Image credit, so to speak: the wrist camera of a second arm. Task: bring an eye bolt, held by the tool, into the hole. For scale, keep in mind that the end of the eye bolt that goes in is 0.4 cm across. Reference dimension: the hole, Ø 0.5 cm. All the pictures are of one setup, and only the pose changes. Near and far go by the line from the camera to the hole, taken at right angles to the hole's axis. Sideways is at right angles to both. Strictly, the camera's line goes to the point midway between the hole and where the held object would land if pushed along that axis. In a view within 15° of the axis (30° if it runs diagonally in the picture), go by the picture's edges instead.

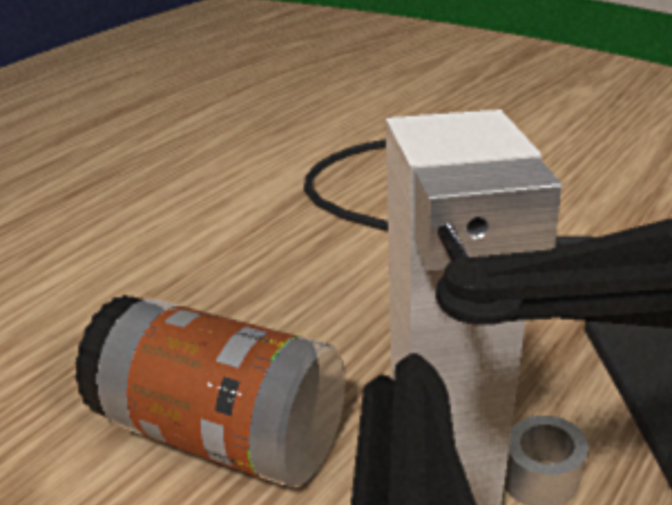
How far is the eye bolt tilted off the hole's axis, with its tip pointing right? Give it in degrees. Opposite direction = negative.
0
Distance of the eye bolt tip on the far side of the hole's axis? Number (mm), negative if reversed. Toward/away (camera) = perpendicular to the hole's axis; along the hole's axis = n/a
-4.3
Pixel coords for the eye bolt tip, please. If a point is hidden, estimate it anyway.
(445, 230)

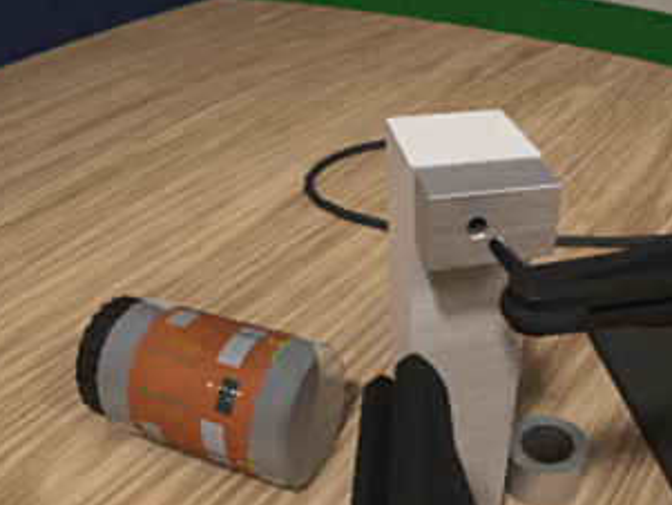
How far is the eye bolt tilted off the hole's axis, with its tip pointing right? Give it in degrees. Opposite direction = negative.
-4
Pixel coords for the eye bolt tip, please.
(496, 243)

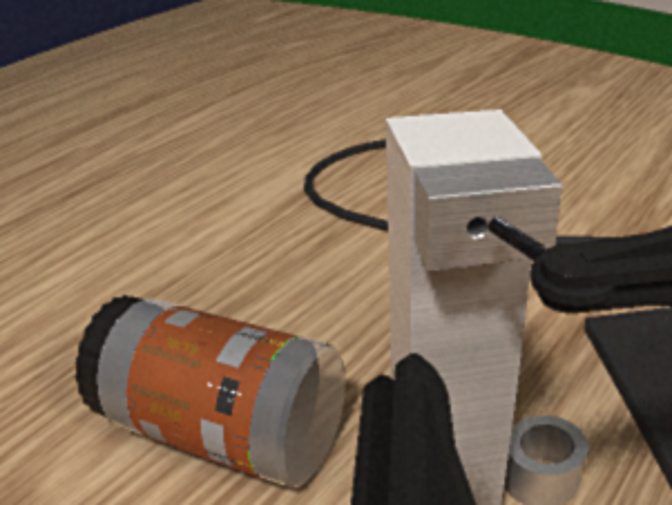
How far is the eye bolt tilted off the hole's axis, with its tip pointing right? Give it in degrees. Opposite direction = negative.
-17
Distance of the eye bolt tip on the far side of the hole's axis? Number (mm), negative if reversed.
-2.8
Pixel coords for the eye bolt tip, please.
(494, 224)

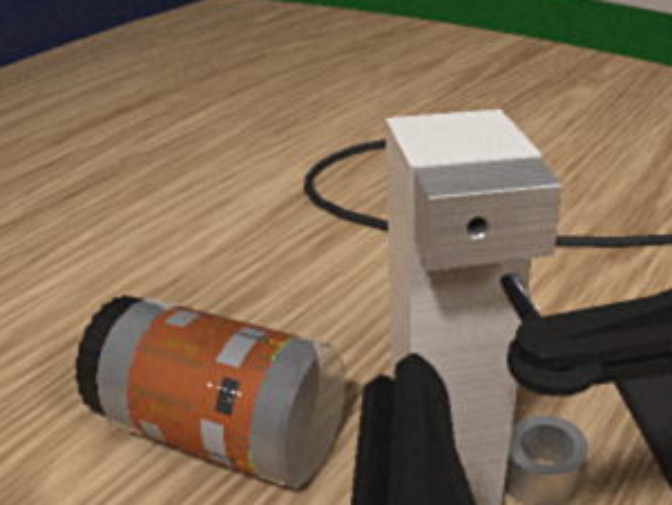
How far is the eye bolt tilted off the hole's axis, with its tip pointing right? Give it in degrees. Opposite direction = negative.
0
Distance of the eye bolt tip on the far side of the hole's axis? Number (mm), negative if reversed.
0.0
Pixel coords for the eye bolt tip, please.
(508, 279)

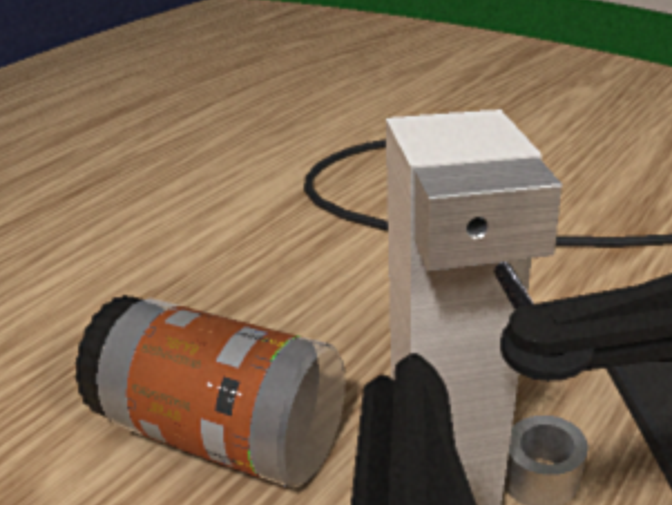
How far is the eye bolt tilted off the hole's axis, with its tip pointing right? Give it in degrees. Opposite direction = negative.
0
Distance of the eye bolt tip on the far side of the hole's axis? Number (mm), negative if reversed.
0.0
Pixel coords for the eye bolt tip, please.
(502, 269)
